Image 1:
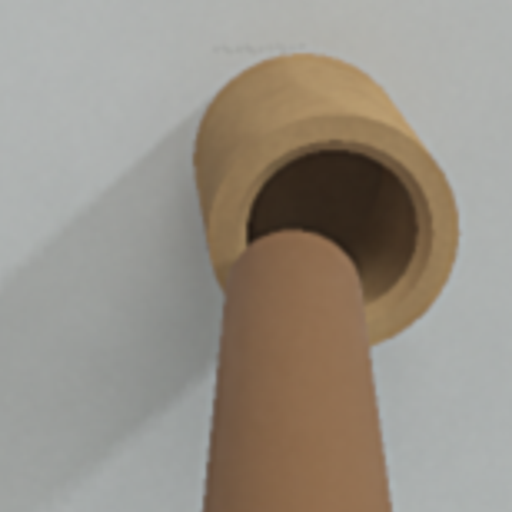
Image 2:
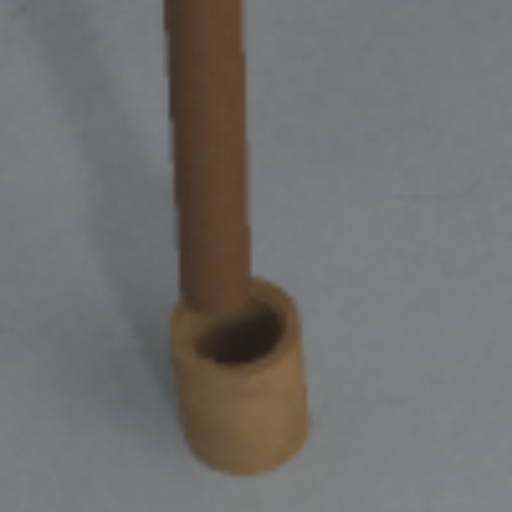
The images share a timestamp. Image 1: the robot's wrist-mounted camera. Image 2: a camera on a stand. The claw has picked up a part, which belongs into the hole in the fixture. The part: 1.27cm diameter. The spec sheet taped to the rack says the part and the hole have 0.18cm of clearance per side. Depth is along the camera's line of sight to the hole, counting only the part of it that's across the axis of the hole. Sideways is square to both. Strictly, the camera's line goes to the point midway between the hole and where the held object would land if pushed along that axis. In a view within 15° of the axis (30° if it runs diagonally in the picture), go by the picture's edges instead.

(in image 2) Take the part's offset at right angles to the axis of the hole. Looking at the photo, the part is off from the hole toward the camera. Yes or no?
No
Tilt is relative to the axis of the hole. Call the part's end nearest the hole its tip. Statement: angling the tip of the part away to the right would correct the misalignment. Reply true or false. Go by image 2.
true
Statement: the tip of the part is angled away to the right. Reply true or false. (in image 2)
false
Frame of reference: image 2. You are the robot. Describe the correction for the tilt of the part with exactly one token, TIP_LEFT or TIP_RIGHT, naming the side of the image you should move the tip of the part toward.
TIP_RIGHT
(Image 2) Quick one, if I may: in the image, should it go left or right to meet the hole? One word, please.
right
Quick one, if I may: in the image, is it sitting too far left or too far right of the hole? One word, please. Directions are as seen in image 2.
left
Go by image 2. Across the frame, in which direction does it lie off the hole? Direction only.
left
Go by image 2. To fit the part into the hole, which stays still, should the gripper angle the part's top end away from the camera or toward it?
Angle the top end 5 degrees toward the camera.
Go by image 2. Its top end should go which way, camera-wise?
Toward the camera.
